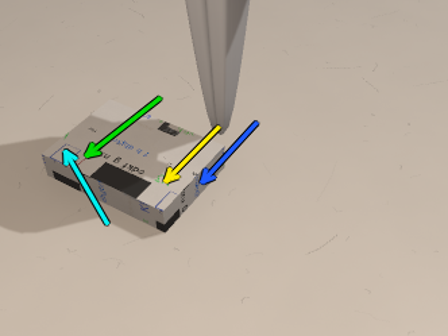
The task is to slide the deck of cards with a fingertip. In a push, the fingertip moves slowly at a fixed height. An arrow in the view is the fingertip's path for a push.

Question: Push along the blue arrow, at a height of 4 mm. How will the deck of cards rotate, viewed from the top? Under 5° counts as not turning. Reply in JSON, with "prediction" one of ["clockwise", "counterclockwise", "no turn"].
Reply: {"prediction": "clockwise"}
